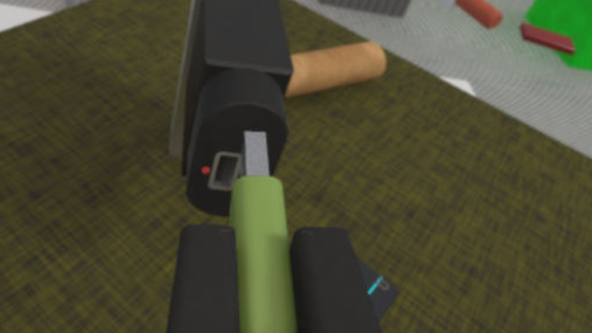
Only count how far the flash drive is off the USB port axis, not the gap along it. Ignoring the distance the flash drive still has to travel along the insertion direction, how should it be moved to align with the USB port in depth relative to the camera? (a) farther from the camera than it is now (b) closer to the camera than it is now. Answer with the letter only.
a

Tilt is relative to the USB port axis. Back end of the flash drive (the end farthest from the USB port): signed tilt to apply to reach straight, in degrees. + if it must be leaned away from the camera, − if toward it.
-4.5°

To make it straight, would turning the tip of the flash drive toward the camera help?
No

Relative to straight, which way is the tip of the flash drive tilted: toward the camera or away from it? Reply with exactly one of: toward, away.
toward

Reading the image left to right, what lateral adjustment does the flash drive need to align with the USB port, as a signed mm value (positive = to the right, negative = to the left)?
-7 mm

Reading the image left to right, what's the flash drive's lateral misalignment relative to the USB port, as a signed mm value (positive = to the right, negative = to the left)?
+7 mm

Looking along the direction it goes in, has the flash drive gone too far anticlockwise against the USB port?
Yes

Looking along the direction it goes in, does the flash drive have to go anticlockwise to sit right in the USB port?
No

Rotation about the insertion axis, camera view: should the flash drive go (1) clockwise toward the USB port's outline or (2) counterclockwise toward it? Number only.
1
